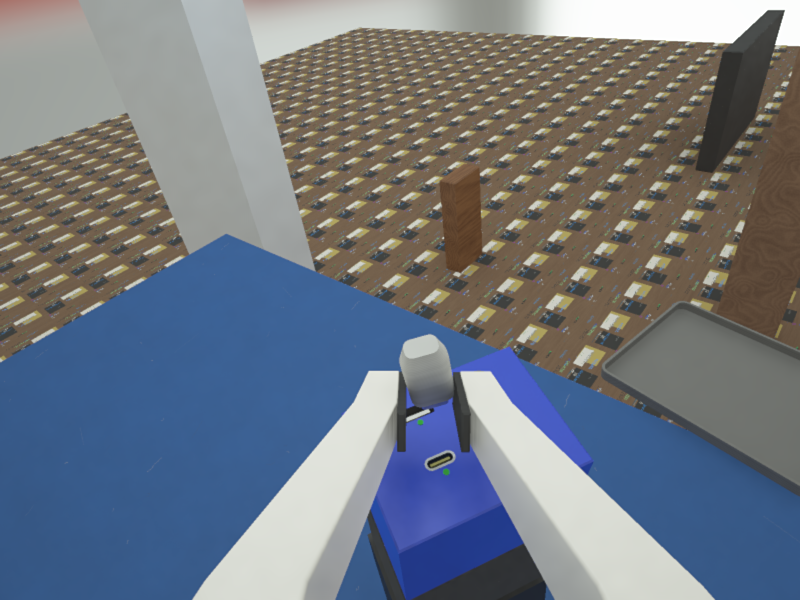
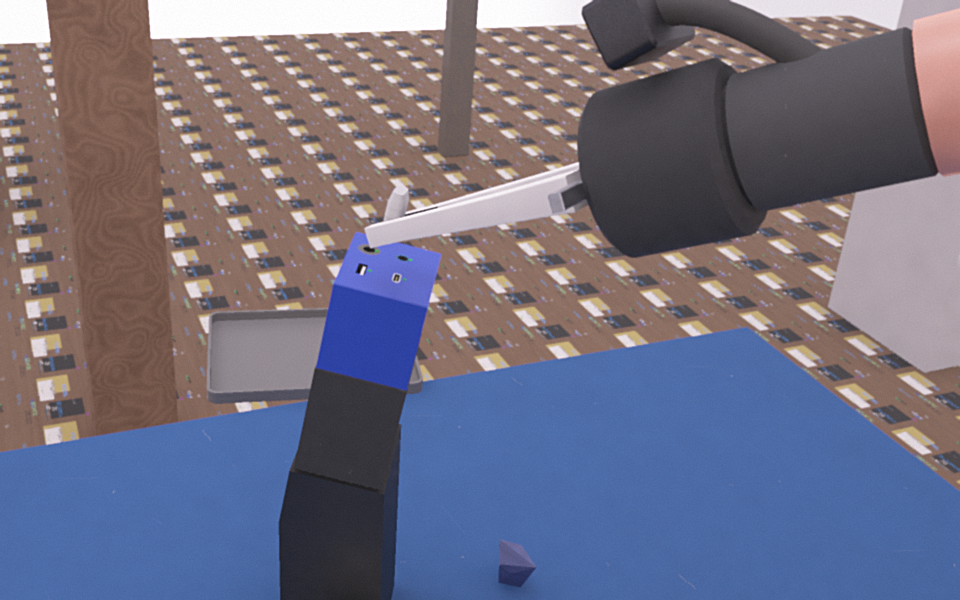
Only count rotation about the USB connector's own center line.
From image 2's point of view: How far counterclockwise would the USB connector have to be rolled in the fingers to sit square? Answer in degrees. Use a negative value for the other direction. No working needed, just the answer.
-13
